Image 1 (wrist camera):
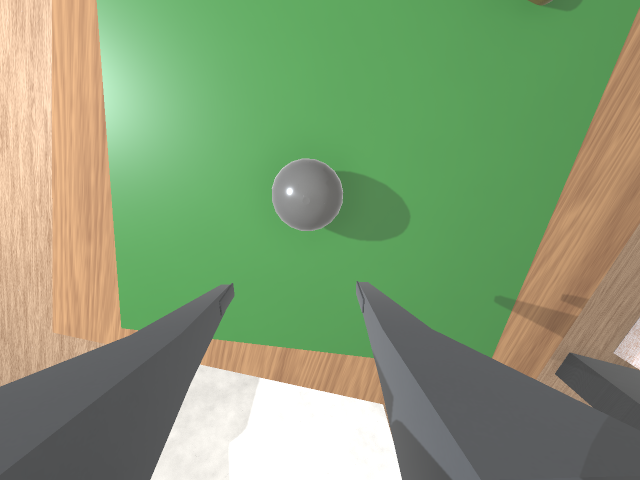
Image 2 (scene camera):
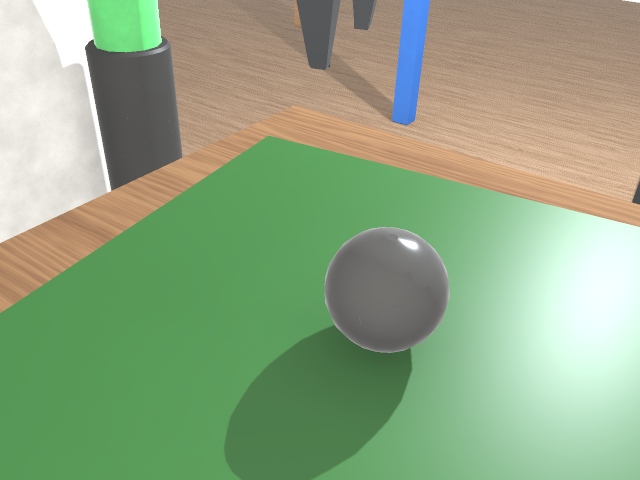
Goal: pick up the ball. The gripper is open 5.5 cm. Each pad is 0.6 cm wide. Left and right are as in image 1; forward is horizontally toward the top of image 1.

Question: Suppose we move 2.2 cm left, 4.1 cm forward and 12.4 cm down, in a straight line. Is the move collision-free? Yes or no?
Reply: No

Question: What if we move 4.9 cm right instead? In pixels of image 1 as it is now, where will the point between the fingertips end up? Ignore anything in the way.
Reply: (402, 287)

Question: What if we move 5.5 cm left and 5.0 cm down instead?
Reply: (213, 252)
